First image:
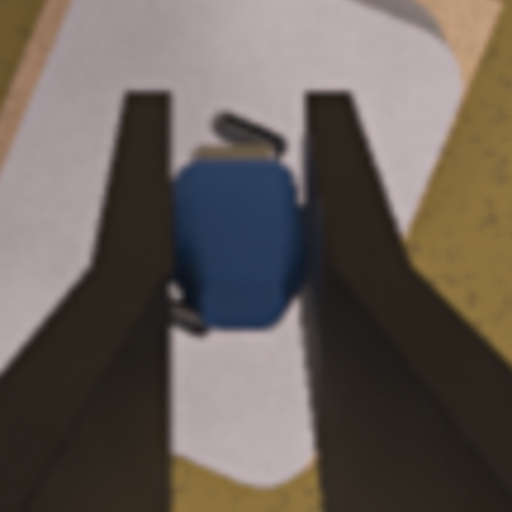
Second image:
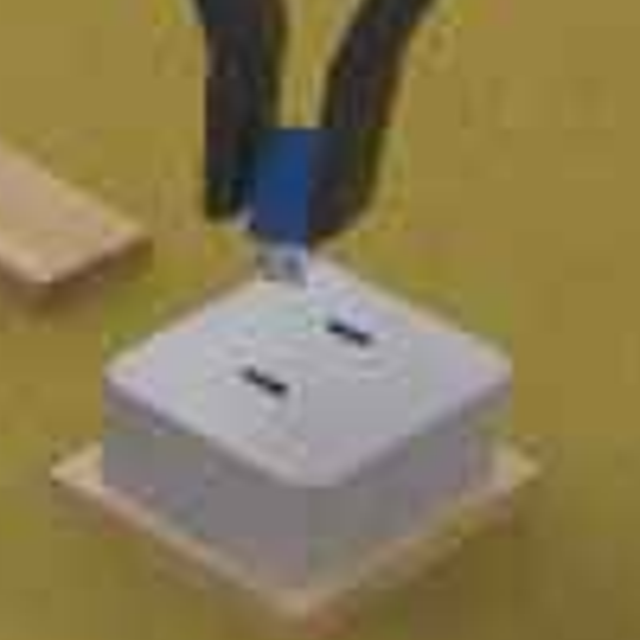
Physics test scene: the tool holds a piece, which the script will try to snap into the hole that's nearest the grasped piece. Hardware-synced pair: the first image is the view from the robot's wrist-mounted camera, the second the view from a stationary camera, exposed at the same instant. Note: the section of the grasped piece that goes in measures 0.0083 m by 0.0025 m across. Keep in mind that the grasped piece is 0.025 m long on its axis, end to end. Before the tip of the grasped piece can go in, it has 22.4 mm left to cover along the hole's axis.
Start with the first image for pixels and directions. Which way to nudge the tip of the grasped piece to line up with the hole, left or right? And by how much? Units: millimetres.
right, 1.1 mm
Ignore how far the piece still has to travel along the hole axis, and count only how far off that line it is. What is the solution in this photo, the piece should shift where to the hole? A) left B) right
B
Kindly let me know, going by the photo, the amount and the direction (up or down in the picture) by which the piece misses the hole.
Up, 3.6 mm
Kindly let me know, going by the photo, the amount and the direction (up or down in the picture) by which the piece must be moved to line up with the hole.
Down, 3.6 mm
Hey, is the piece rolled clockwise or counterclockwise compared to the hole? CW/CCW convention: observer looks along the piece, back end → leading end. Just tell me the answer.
counterclockwise
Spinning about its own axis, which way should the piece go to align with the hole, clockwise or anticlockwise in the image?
It should go clockwise.
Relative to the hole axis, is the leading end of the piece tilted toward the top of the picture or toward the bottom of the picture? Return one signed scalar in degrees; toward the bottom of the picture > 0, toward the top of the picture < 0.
-16
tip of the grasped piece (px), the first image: (232, 155)
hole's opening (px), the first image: (248, 135)
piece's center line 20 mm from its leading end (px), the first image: (240, 274)
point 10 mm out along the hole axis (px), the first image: (246, 159)
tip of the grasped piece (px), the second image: (279, 280)
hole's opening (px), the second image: (263, 382)
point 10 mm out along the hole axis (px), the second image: (270, 331)
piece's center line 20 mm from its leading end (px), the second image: (295, 159)
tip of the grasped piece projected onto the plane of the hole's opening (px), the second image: (264, 396)
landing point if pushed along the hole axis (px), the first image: (238, 102)
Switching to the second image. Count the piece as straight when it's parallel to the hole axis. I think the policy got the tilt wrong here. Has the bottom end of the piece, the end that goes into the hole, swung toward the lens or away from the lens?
toward
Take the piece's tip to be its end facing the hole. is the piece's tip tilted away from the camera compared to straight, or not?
no
